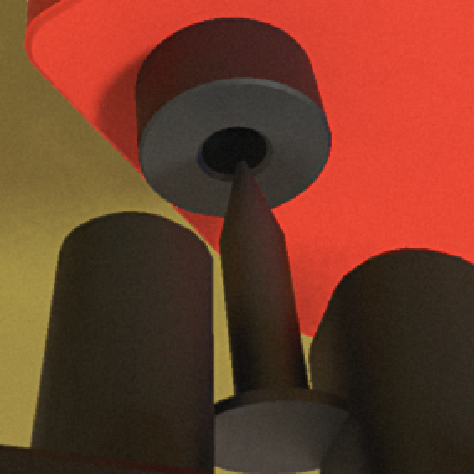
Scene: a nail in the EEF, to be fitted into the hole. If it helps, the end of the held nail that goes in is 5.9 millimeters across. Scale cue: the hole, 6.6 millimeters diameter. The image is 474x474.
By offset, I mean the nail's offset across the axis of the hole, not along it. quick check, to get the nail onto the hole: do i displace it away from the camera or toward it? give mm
away from the camera, 1.5 mm
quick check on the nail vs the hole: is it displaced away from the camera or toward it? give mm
toward the camera, 1.5 mm
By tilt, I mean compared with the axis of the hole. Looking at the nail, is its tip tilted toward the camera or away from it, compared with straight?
toward
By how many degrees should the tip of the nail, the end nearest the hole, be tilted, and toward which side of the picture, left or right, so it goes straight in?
2° to the left
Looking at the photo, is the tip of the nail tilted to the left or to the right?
To the right.
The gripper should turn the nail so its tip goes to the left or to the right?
So the tip goes to the left.
